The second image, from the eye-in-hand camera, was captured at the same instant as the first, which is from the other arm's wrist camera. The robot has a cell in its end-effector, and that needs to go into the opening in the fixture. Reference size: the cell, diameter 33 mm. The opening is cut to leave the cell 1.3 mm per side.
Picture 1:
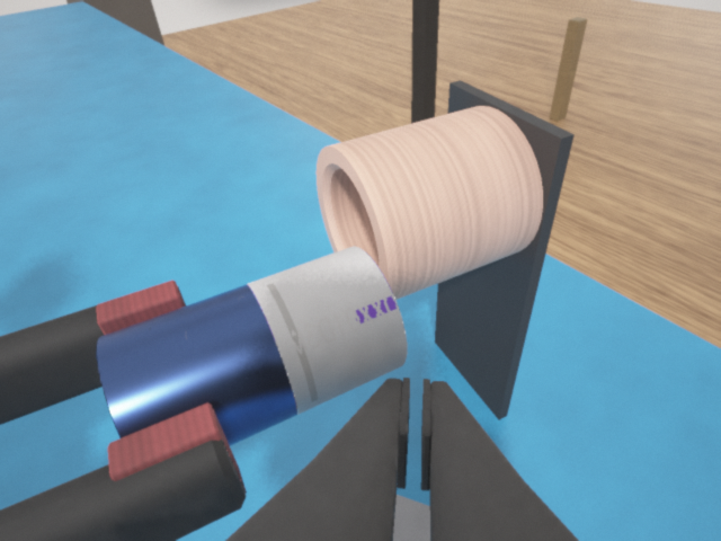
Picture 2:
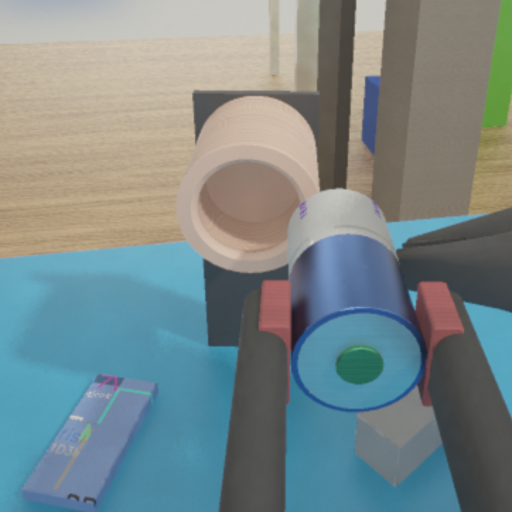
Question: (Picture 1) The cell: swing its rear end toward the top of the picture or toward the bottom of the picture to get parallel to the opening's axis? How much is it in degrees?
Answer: up, 1°
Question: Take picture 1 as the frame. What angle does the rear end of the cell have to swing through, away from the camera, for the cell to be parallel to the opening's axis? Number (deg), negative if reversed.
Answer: 1
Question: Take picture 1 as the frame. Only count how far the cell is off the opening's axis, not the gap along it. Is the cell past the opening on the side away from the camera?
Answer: No
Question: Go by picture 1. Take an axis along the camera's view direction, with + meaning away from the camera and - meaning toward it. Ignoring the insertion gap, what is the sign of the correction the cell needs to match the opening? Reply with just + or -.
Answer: +
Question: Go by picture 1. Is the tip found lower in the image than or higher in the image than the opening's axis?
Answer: lower
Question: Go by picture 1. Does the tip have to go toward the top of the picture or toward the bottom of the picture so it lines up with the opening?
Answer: up
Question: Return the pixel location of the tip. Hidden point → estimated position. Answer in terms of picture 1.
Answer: (374, 306)
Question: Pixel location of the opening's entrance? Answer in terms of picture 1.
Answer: (348, 229)
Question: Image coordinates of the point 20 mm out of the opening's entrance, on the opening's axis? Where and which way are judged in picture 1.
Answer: (285, 249)
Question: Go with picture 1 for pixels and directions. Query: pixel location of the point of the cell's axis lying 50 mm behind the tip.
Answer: (178, 387)
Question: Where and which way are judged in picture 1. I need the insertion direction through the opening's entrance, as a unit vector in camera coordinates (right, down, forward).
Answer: [0.90, -0.32, 0.30]
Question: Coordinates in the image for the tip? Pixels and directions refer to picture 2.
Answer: (336, 232)
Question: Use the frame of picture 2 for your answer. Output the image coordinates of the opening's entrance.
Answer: (248, 212)
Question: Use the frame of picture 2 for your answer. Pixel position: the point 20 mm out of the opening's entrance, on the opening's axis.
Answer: (244, 243)
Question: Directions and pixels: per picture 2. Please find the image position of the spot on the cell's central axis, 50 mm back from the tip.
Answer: (354, 332)
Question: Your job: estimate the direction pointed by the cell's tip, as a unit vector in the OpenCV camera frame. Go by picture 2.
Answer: [-0.01, -0.42, 0.91]
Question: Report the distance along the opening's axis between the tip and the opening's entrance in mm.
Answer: 7 mm
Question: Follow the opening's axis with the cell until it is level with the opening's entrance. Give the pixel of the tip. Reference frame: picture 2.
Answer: (335, 222)
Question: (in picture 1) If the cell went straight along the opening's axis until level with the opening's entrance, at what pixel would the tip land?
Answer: (397, 297)
